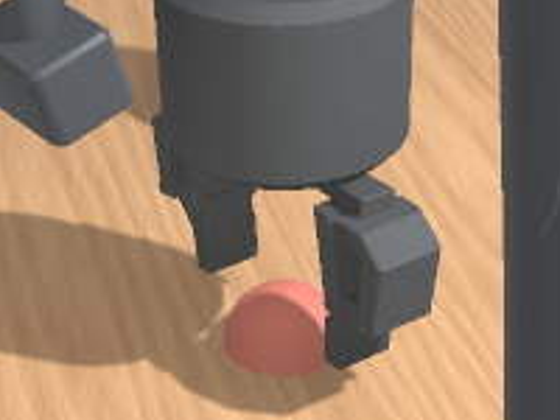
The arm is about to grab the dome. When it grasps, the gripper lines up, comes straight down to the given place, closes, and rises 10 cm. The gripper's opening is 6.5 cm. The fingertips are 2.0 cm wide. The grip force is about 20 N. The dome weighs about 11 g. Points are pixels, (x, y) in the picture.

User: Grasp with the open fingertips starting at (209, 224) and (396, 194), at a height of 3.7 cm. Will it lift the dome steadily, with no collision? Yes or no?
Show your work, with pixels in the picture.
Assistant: Way in: clear.
Between the pads: nothing. They close 1.9 cm short of it.
Answer: No
